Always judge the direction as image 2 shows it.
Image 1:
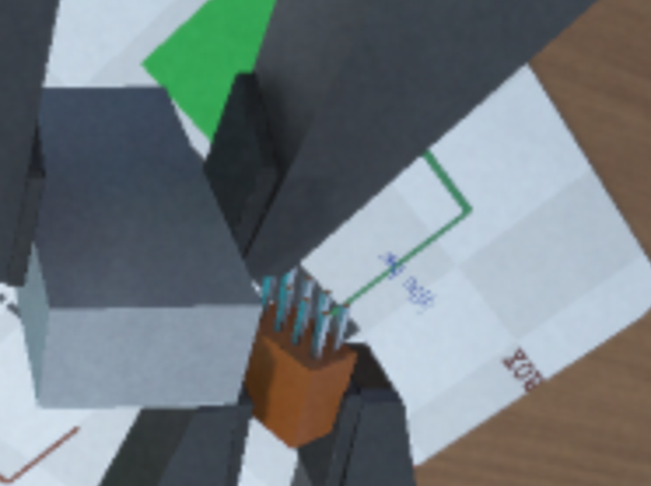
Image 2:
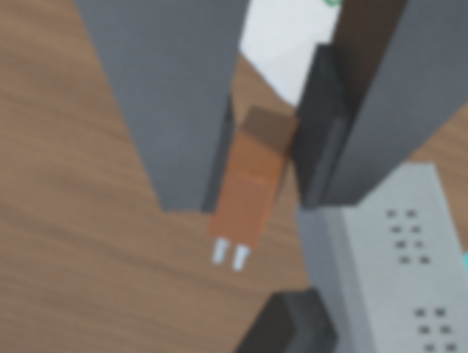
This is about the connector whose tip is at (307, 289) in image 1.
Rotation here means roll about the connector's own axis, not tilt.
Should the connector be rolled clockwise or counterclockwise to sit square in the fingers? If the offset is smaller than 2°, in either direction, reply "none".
counterclockwise
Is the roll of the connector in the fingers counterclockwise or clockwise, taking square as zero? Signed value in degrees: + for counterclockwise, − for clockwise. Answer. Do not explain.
-26
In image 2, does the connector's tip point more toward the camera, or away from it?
away
